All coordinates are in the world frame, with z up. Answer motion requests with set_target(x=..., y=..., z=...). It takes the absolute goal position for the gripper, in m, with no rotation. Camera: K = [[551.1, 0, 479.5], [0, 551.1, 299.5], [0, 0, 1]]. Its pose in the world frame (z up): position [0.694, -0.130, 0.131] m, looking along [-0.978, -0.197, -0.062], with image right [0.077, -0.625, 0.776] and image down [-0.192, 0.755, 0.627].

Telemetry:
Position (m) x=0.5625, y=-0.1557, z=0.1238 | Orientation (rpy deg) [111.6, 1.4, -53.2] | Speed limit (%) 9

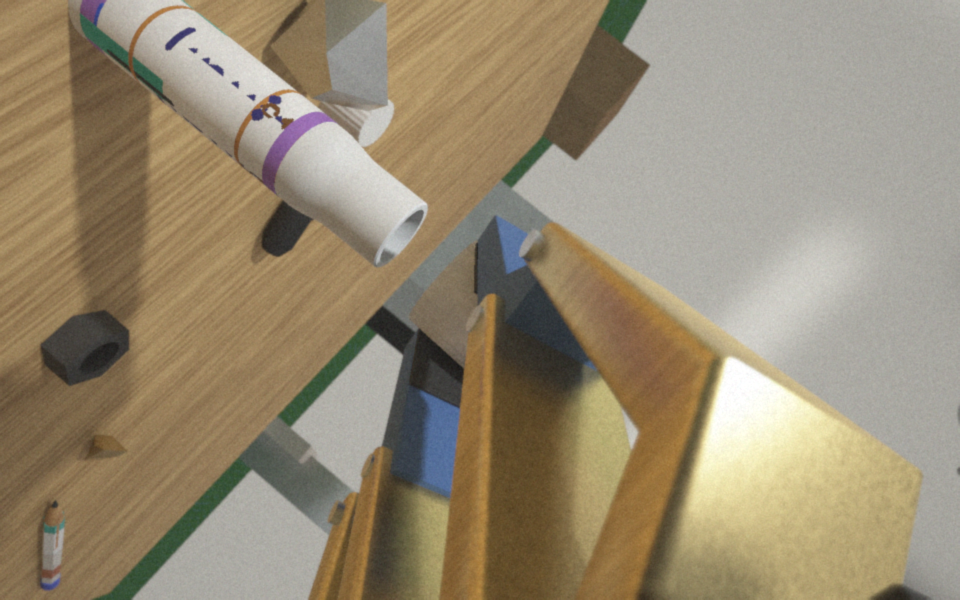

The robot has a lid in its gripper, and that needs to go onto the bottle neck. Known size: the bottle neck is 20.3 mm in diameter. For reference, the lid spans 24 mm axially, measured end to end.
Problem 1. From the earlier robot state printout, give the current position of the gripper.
x=0.5625, y=-0.1557, z=0.1238
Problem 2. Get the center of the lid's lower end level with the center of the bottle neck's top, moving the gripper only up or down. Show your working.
Now at x=0.5625, y=-0.1557, z=0.1238
Move by x=0.0000, y=0.0000, z=-0.0156
x: 0.5625 + 0.0000 = 0.5625
y: -0.1557 + 0.0000 = -0.1557
z: 0.1238 - 0.0156 = 0.1082
Final answer: set_target(x=0.5625, y=-0.1557, z=0.1082)
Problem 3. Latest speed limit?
9%
